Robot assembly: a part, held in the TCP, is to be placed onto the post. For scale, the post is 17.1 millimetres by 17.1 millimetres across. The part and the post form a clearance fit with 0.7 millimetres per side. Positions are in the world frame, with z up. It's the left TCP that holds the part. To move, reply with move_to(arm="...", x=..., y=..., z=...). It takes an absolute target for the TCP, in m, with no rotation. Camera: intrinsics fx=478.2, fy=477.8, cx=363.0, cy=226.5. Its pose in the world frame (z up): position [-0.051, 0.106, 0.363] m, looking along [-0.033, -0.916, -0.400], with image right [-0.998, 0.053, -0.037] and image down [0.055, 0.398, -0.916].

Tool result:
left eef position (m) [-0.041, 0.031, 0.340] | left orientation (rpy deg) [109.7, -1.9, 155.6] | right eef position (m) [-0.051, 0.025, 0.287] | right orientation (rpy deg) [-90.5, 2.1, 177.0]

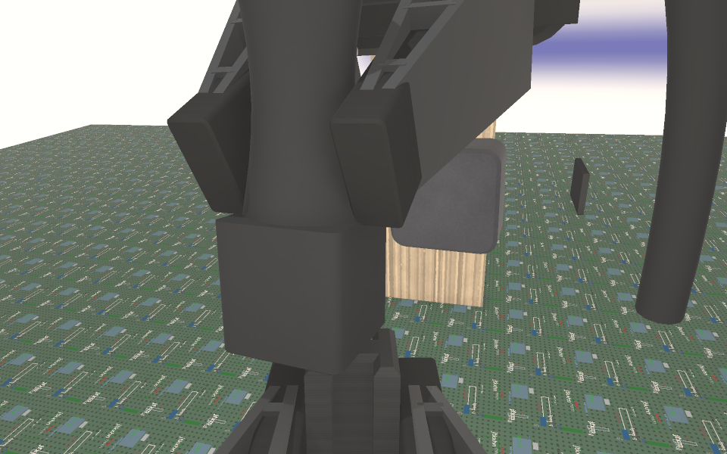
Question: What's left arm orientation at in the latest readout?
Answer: [109.7, -1.9, 155.6]
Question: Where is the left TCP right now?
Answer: [-0.041, 0.031, 0.340]
